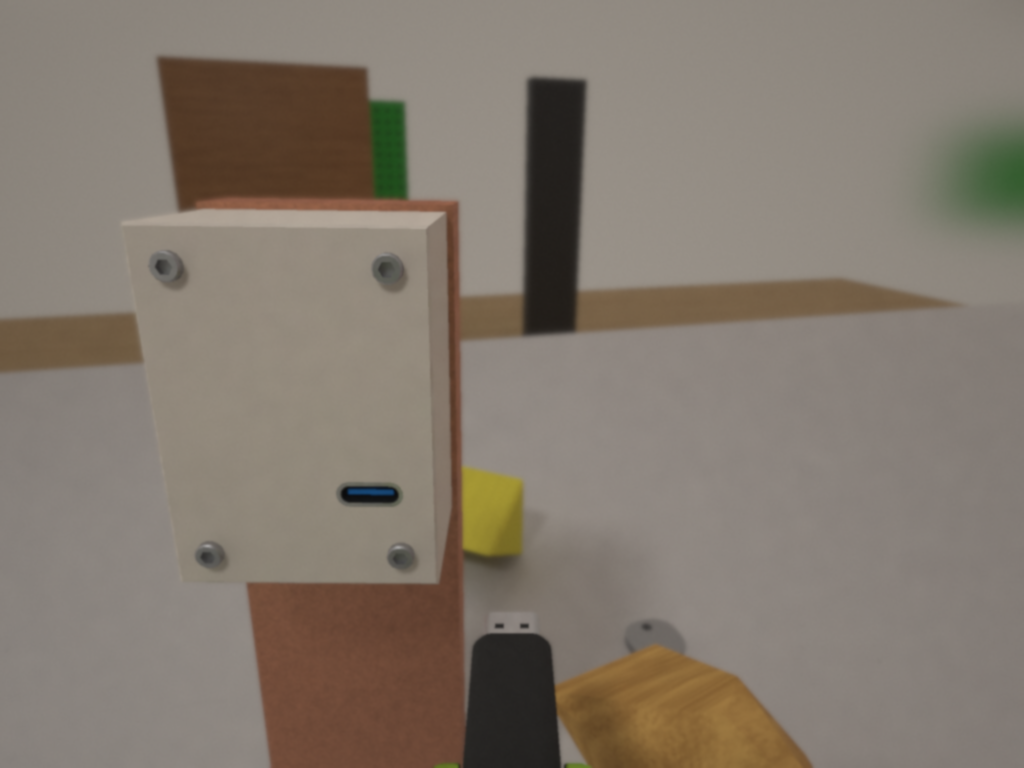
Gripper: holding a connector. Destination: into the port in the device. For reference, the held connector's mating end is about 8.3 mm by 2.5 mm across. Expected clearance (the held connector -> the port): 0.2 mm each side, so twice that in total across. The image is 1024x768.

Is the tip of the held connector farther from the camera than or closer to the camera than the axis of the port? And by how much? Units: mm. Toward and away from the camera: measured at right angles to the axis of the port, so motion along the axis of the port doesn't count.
Farther, 14.9 mm

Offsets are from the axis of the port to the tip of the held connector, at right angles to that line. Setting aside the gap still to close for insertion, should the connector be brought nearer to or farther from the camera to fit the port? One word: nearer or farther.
nearer

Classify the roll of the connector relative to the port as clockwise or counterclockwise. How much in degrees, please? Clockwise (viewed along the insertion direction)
Counterclockwise, 0.7°

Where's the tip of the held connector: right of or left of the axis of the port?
Right

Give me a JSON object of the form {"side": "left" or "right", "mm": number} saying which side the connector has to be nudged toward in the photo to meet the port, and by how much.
{"side": "left", "mm": 23.9}

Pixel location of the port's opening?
(369, 494)

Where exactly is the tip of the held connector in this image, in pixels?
(511, 618)

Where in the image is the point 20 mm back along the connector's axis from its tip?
(512, 727)

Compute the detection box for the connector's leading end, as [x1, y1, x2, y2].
[484, 611, 539, 624]

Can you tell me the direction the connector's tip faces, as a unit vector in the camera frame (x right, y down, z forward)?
[0.00, -0.32, 0.95]

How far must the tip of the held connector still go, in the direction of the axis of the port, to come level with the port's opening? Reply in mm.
3.7 mm

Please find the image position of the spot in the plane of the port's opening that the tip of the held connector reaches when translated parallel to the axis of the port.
(511, 602)
